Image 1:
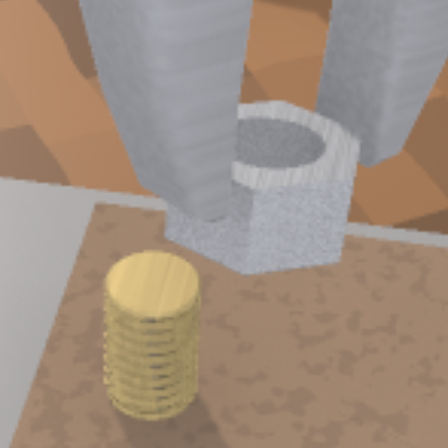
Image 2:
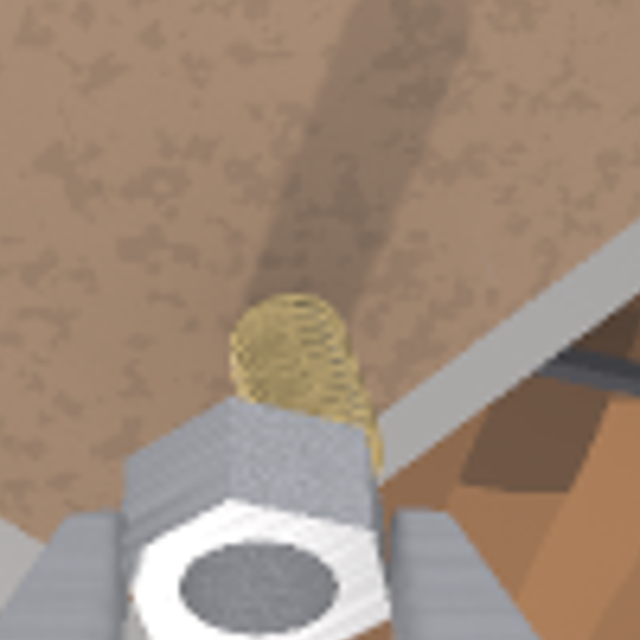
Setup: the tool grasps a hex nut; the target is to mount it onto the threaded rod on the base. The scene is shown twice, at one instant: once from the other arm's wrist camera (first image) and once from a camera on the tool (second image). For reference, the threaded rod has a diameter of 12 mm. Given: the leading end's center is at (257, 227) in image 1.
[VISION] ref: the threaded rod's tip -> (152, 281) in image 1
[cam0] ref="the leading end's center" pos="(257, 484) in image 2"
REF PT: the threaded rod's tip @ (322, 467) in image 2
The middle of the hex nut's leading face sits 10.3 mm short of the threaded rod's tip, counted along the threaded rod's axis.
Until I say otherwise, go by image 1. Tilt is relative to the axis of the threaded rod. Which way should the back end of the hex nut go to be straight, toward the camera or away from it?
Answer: Toward the camera, by 11.0°.
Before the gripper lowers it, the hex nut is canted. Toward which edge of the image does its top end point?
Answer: Right
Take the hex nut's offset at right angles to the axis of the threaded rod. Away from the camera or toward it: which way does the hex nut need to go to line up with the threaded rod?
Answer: away
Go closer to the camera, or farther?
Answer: Farther.
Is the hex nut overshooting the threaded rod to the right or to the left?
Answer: right
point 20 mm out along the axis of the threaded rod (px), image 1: (155, 141)
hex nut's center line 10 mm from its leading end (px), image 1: (268, 144)
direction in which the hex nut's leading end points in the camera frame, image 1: [-0.03, 0.75, 0.66]
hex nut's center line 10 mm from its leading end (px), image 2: (258, 587)
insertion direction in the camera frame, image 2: [-0.15, -0.56, 0.81]
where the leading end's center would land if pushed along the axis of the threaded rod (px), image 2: (237, 400)
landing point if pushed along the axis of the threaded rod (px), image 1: (251, 296)
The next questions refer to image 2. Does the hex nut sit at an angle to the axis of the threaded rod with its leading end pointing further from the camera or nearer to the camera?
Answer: nearer
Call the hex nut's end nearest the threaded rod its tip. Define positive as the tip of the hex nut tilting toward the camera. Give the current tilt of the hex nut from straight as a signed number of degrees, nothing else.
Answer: 5.1
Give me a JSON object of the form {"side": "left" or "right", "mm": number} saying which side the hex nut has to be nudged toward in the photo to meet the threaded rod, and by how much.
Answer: {"side": "right", "mm": 5.8}
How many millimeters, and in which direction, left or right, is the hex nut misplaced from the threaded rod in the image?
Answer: 5.8 mm, left
